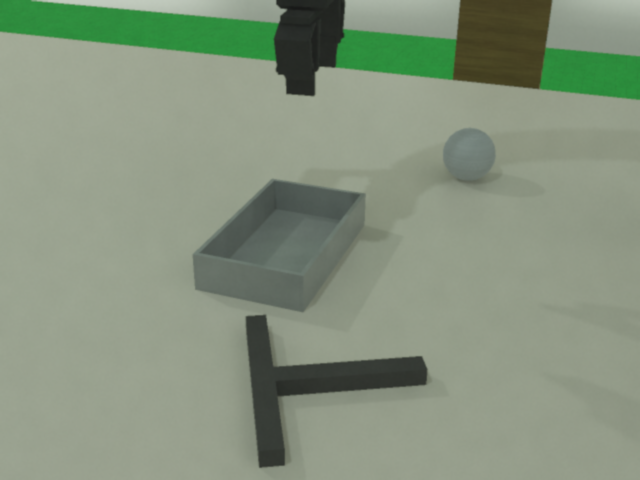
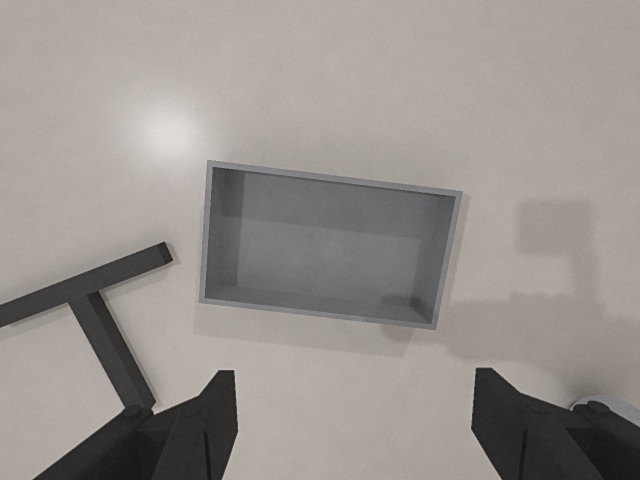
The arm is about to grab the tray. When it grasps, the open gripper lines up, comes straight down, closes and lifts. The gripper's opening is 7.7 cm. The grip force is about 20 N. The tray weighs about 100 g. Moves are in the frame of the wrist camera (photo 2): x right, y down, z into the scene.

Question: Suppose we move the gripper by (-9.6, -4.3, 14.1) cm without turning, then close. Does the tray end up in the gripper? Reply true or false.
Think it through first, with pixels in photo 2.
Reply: Open fingertips: (151, 252) and (257, 251)
Their height above the table: 1.9 cm
Way in: clear.
The fingers overlap it by 1.6 cm from their tips.
Width at the pads: 0.6 cm
Once gripped, the pads press on it head-on.
Weight: about 100 g
Center of mass: (326, 242), 8.4 cm horizontally from the middle of where it's gripped
The pads can hold that.
Answer: true
